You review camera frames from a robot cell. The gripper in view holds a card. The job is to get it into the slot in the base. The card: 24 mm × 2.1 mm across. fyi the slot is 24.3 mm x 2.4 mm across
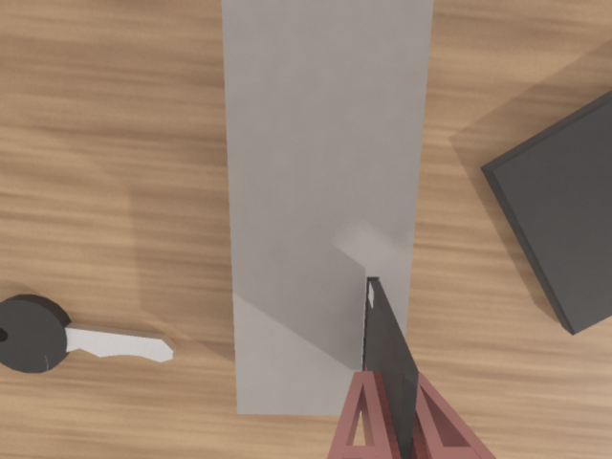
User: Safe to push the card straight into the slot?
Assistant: Yes. It's lined up and straight, so guide it straight in.

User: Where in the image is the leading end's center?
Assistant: x=371, y=333

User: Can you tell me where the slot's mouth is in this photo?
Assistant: x=369, y=329

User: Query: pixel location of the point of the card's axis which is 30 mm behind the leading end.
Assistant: x=401, y=438

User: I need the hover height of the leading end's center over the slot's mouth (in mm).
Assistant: 1.6 mm

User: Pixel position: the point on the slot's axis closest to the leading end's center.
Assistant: x=370, y=333

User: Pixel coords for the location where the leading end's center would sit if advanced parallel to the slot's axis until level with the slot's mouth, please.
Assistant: x=370, y=329
